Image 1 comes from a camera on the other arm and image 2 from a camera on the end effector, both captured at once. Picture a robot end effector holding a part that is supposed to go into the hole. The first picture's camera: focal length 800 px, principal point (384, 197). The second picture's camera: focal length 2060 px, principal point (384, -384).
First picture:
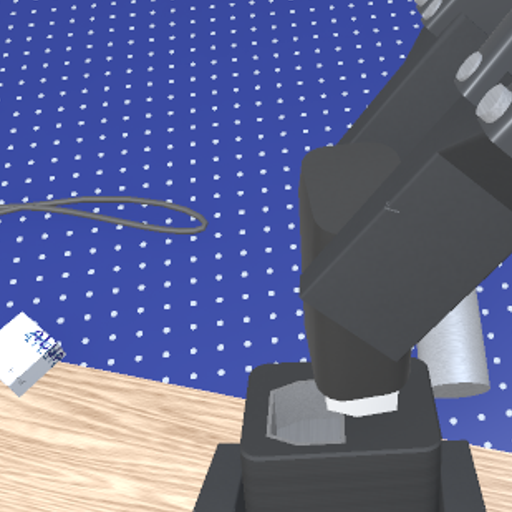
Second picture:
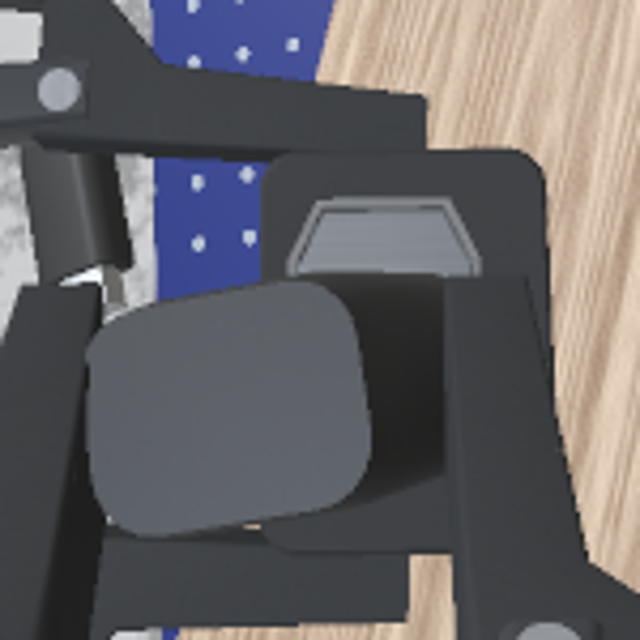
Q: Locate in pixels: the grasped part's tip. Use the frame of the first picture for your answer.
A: (354, 379)

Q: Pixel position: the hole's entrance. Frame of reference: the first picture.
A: (306, 411)

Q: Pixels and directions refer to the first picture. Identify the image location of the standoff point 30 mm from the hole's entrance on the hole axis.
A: (299, 283)

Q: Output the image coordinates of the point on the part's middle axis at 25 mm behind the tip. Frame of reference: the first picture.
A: (356, 293)

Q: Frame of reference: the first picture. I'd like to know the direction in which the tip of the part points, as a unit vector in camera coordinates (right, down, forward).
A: [-0.03, 0.77, 0.64]

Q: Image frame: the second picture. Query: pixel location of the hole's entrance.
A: (384, 275)

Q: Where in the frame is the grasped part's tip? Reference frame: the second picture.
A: (391, 379)

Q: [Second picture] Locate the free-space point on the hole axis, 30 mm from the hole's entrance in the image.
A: (385, 265)

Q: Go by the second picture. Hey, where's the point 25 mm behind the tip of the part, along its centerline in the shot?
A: (318, 391)

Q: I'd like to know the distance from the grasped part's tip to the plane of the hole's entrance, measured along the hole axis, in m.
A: 0.007

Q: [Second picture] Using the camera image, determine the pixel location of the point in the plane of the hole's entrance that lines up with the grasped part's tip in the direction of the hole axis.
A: (391, 378)

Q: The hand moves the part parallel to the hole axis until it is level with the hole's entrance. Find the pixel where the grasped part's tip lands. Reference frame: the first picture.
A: (355, 406)

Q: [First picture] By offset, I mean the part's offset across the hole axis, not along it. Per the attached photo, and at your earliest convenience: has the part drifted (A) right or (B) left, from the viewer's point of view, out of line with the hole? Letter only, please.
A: A

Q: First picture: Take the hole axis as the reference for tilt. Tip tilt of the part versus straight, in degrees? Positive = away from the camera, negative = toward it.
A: +15°

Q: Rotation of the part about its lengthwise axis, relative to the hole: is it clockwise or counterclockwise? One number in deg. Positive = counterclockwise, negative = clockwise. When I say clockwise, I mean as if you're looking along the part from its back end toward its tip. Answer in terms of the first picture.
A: +9

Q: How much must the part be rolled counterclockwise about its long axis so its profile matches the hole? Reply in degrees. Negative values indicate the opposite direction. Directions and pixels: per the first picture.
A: -9
